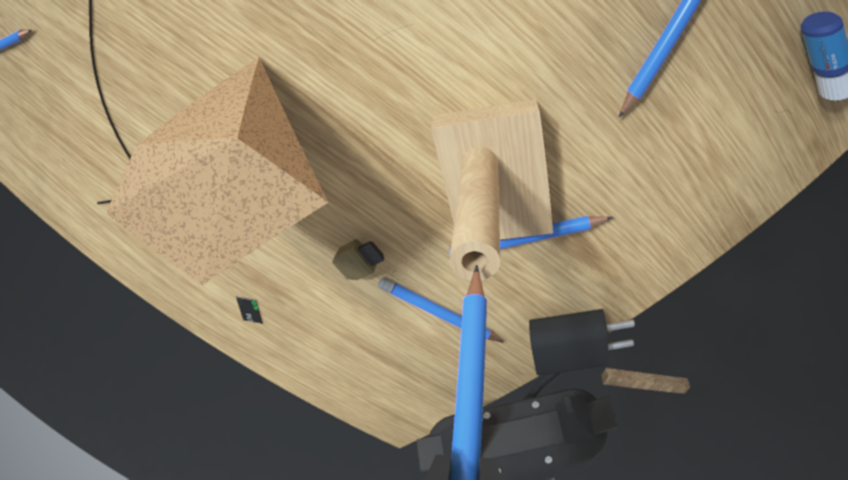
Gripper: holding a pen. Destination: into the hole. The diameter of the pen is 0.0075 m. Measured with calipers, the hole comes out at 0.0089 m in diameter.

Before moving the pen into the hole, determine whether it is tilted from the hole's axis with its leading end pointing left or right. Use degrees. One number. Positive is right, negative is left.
-1
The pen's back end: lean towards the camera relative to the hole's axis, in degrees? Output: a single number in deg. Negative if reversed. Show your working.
If it were straight, the pen would be seen about 39° from end-on
It's seen about 54° from end-on
Its back end leans 54 - 39 = 15° away from the camera, so its leading end points towards the camera
=> -15
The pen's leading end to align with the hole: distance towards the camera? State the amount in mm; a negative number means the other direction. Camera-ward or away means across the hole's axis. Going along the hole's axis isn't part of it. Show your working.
Leading end at (476, 265), hole at (474, 261)
Gap along the axis ≈ 1.3 mm
Pushed straight in, it lands at (476, 262)
Its miss has a component of 0.9 px away from the camera
Scale that way ≈ 2.38 px/mm
Offset = 0.9 / 2.38 = 0.4 mm
=> 0.4
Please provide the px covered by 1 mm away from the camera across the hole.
2.4
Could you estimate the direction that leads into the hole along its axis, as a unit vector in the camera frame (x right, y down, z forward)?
[0.13, -0.59, 0.80]
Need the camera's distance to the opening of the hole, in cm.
14.9 cm
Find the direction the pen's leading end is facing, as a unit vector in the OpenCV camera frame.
[0.10, -0.78, 0.62]
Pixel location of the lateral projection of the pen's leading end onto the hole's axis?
(474, 264)
